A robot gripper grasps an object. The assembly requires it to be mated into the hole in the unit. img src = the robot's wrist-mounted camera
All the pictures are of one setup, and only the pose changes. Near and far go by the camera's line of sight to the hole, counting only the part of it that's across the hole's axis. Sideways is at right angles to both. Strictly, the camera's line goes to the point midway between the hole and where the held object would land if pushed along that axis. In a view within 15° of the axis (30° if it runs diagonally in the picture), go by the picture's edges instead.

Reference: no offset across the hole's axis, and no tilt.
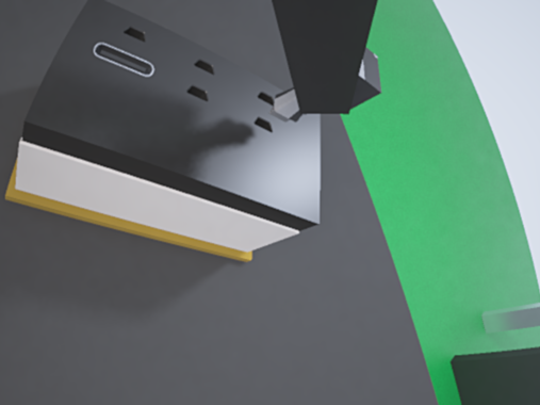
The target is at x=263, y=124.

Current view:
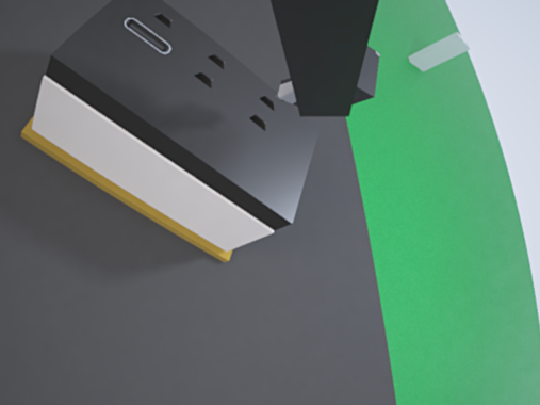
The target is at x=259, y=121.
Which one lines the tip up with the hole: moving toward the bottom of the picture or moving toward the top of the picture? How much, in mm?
down, 2.2 mm
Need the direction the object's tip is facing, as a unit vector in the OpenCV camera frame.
[-0.63, -0.04, 0.77]

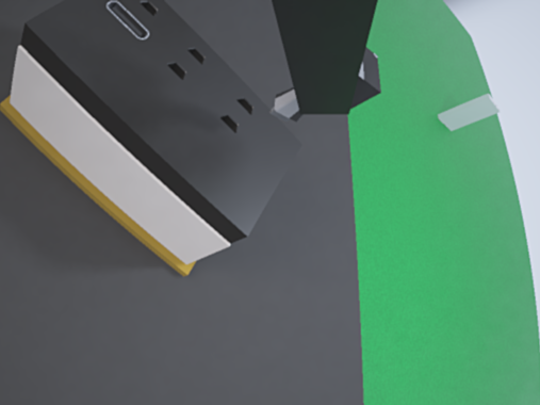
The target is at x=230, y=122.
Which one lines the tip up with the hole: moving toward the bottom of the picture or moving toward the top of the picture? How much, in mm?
up, 9.0 mm
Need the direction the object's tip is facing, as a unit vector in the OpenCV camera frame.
[-0.71, 0.20, 0.68]

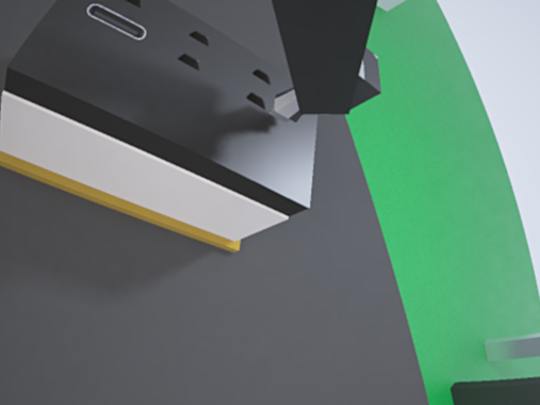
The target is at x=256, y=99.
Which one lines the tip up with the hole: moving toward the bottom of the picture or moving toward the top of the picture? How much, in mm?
up, 9.7 mm
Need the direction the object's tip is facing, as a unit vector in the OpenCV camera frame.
[-0.72, 0.21, 0.67]

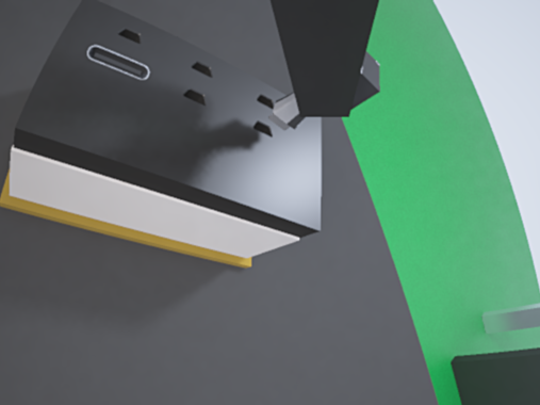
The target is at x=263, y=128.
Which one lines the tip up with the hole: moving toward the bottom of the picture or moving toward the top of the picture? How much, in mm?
up, 1.0 mm
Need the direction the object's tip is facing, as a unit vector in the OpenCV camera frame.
[-0.71, 0.30, 0.63]

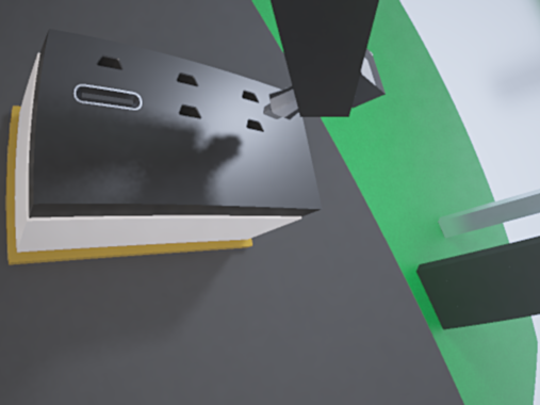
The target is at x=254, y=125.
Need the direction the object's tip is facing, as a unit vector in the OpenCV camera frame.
[-0.83, 0.23, 0.51]

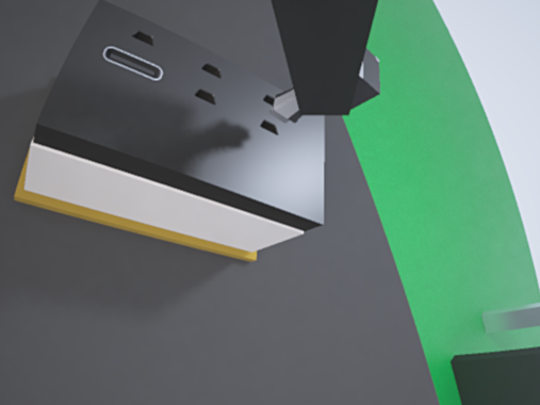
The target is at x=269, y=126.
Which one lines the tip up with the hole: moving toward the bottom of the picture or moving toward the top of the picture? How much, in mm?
down, 2.2 mm
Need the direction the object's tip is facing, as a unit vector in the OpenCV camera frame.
[-0.72, 0.21, 0.66]

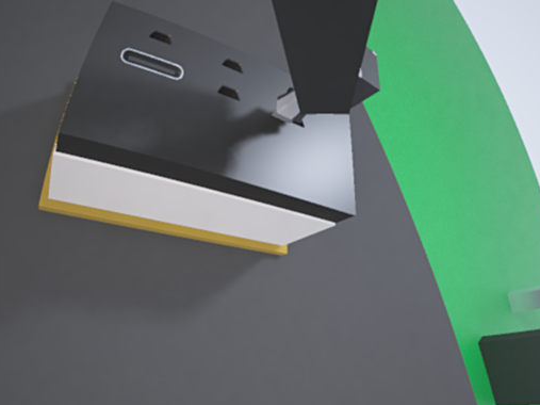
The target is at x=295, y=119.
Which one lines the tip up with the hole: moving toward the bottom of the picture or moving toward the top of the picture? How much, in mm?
down, 4.8 mm
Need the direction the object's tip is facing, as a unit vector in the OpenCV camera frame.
[-0.66, 0.22, 0.72]
